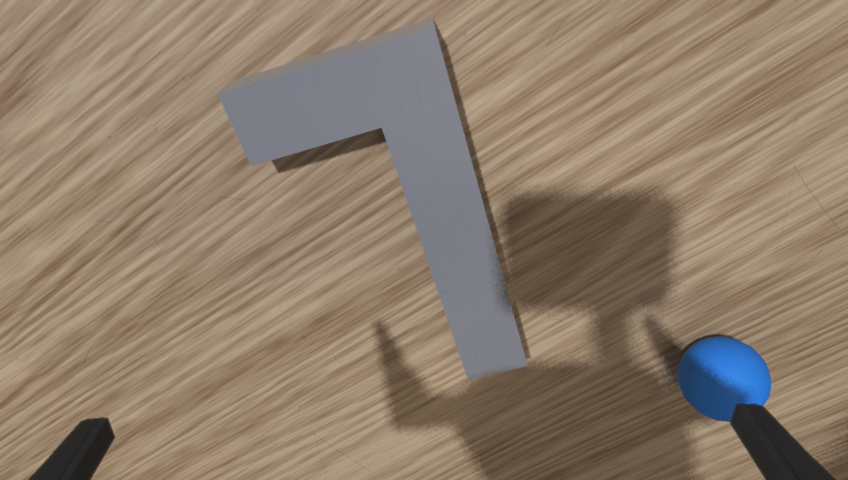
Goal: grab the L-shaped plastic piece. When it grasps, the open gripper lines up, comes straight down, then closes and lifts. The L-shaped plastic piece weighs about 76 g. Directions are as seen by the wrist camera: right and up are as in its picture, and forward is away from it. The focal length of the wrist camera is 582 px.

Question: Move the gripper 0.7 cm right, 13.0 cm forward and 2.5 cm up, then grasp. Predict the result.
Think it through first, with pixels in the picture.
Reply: Open fingertips: (312, 254) and (571, 248)
Their height above the table: 0.7 cm
Way in: clear.
The fingers overlap it by 1.1 cm from their tips.
Width at the pads: 2.6 cm
Once gripped, the pads press on it about 10° from head-on.
Weight: about 76 g
Center of mass: (418, 192), 3.0 cm horizontally from the middle of where it's gripped
The pads can hold that.
Answer: It's held firmly, and lifts cleanly.

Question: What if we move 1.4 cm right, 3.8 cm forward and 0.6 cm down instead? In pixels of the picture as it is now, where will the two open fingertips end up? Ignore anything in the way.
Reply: (265, 400) and (704, 391)

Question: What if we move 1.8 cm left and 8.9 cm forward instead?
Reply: (207, 335) and (526, 328)
